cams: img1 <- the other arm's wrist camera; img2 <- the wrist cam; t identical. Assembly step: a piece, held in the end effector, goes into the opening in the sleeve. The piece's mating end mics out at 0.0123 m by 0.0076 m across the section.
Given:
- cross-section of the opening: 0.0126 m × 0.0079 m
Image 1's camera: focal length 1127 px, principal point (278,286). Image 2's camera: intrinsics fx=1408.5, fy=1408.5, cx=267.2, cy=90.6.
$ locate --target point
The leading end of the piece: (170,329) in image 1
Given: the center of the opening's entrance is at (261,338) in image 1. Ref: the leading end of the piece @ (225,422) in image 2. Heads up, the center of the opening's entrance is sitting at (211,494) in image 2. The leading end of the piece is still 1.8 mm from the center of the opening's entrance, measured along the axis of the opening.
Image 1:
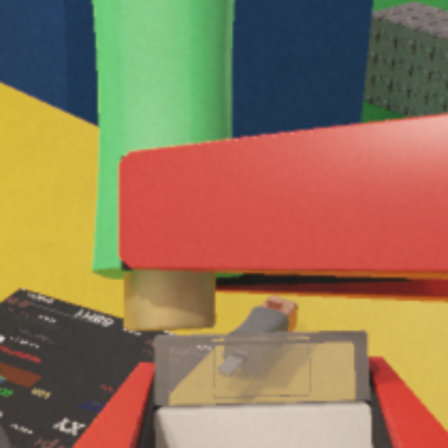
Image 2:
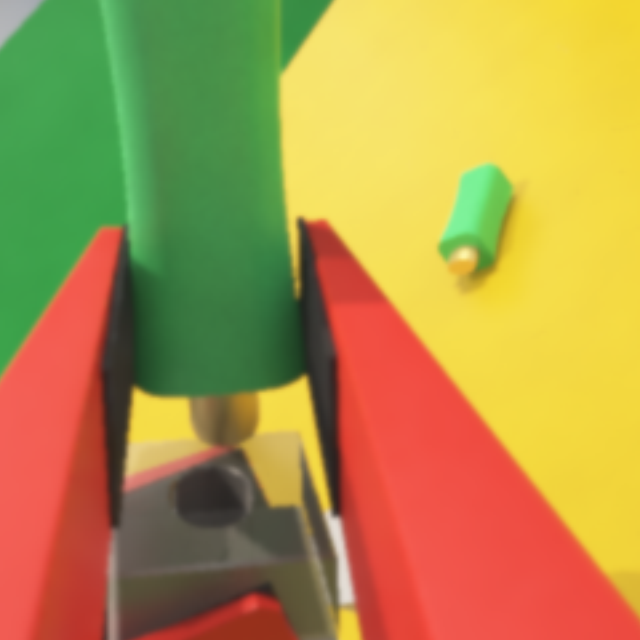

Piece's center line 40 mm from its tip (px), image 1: (165,35)
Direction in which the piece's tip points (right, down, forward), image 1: [0.02, 1.00, -0.08]
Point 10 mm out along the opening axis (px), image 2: (207,400)
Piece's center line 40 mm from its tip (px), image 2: (196,57)
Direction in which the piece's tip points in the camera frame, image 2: [0.07, 0.97, 0.22]
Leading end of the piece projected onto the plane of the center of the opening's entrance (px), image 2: (226,437)
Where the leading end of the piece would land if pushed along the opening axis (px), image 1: (170,342)
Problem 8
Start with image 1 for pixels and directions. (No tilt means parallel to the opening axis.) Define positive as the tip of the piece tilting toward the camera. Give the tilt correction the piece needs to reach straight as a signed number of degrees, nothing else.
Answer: 2
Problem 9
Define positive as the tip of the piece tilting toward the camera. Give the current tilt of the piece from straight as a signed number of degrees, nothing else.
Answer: -2
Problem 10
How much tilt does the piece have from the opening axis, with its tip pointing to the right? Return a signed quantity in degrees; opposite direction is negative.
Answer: 0
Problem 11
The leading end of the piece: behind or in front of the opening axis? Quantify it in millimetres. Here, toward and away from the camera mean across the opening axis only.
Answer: Behind, 3 mm
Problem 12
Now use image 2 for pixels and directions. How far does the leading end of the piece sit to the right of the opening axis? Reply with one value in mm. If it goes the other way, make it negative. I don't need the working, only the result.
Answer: 2
